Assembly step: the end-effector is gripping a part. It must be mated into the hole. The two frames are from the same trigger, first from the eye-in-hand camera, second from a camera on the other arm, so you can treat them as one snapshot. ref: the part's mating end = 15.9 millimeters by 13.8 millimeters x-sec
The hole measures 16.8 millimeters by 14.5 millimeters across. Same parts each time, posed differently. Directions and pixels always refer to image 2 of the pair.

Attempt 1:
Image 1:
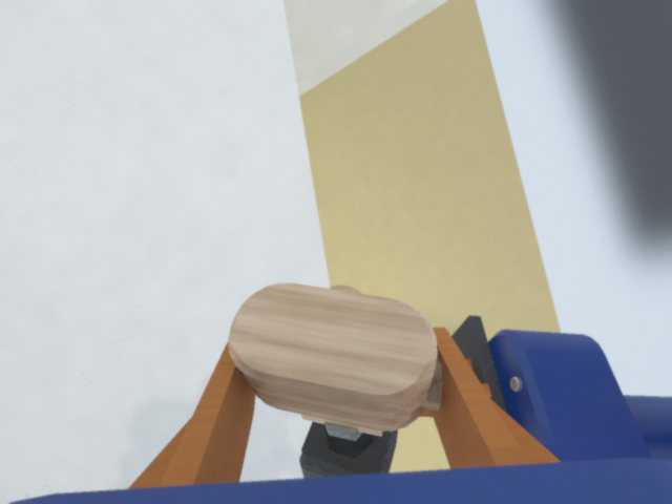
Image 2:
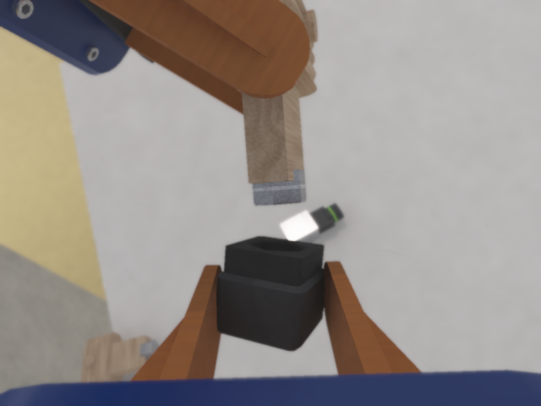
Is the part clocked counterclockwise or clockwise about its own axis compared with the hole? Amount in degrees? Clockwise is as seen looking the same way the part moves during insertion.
6.0° counterclockwise

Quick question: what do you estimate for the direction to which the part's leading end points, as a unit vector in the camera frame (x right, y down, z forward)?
[0.07, 1.00, 0.03]

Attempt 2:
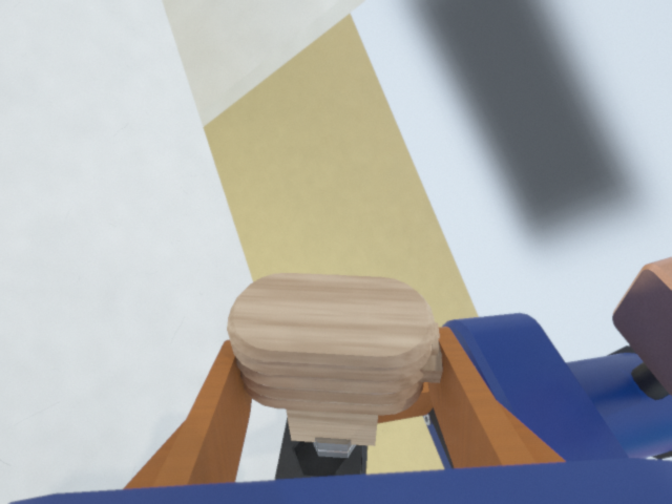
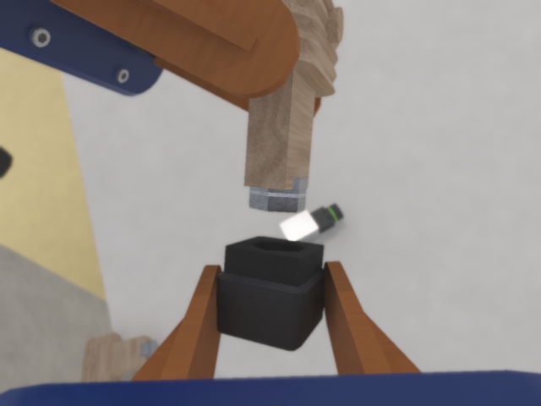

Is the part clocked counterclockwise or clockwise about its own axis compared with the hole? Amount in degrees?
2.2° counterclockwise

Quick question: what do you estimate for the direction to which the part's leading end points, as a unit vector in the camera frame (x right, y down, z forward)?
[-0.07, 0.99, 0.09]

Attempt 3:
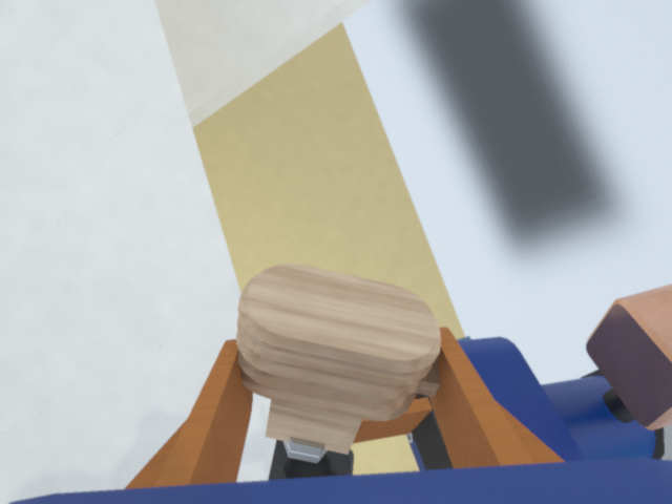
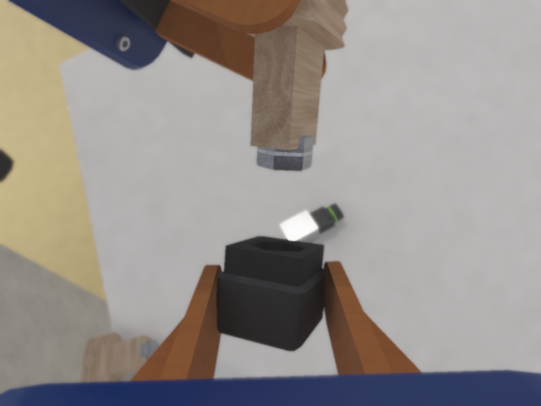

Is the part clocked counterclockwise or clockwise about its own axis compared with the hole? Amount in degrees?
1.1° clockwise

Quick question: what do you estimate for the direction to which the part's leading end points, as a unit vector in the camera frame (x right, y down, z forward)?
[-0.06, 0.97, 0.24]

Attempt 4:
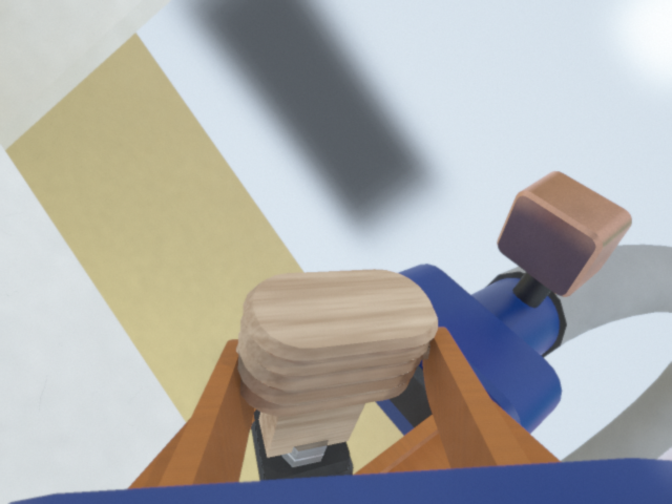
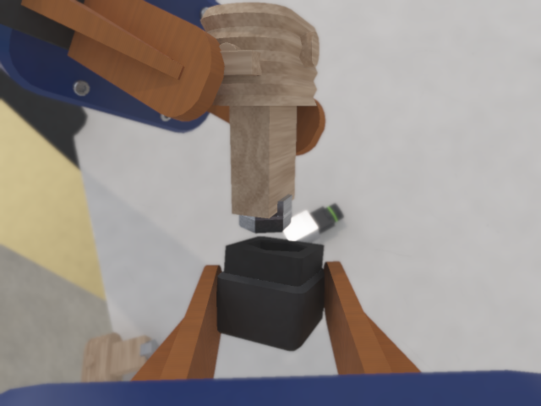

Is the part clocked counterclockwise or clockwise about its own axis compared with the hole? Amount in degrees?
1.7° counterclockwise

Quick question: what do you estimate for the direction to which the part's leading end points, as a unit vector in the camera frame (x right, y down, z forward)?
[-0.01, 0.97, 0.26]

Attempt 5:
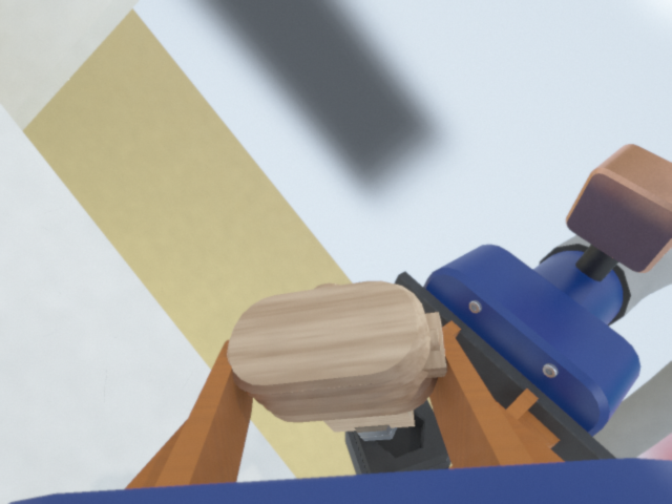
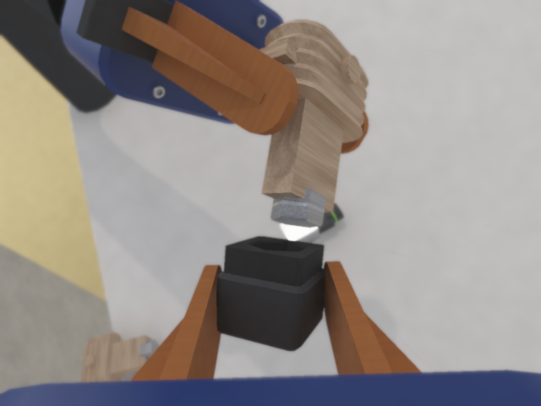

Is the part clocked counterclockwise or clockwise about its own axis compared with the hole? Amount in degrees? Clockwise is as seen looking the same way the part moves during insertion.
19.5° clockwise

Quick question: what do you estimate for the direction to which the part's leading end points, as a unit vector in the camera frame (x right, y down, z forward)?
[-0.16, 0.97, -0.20]
